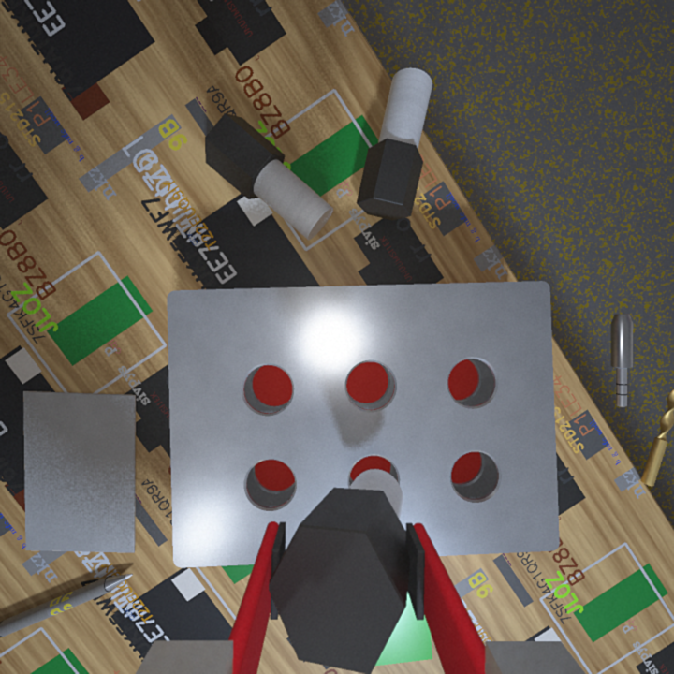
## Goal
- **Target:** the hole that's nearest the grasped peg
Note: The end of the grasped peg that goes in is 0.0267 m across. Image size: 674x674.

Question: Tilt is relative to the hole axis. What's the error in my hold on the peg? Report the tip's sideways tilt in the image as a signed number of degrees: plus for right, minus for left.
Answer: 13°
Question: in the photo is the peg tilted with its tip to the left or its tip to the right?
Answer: right
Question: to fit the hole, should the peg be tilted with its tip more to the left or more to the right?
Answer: left
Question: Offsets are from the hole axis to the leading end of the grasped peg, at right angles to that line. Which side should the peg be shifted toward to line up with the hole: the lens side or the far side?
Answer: the far side
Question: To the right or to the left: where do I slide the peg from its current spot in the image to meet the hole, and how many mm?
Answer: To the right, 1.2 mm
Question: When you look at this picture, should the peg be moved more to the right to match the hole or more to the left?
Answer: right
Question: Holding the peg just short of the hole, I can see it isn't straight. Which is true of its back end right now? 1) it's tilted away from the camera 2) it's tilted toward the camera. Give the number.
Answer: 2
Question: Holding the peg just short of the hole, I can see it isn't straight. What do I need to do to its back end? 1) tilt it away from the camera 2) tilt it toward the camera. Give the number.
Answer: 1
